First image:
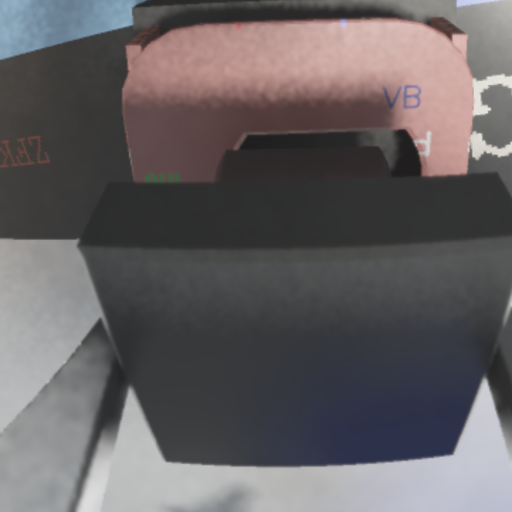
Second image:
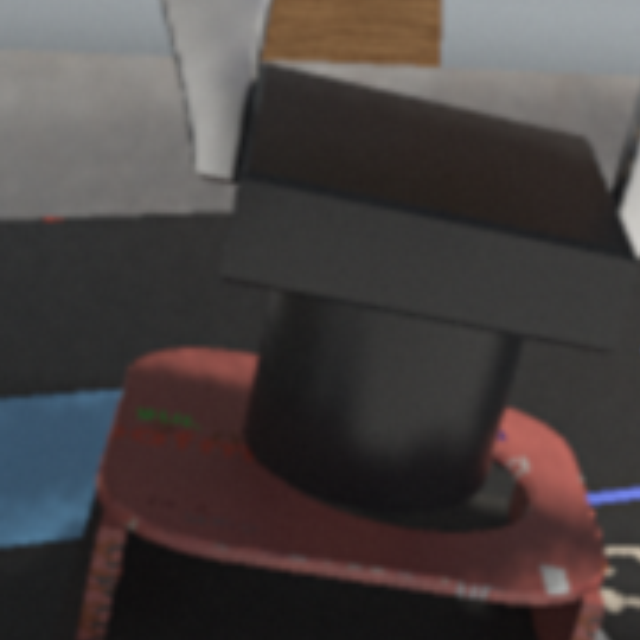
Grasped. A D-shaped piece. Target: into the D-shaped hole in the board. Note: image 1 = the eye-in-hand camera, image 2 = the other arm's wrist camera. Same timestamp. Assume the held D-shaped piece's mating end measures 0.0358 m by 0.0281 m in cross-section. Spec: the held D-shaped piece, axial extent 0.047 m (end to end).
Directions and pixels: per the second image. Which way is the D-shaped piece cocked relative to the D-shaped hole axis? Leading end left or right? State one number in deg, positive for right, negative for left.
0.5
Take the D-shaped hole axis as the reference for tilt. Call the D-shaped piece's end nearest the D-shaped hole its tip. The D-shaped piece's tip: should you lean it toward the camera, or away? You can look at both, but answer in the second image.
toward
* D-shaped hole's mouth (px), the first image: [327, 188]
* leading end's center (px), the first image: [303, 192]
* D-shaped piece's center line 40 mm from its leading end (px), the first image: [307, 351]
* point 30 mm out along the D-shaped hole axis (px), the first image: [341, 283]
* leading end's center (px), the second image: [367, 448]
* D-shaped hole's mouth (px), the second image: [399, 465]
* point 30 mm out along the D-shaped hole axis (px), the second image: [448, 278]
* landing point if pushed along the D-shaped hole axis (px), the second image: [365, 458]
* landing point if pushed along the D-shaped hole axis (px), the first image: [302, 187]
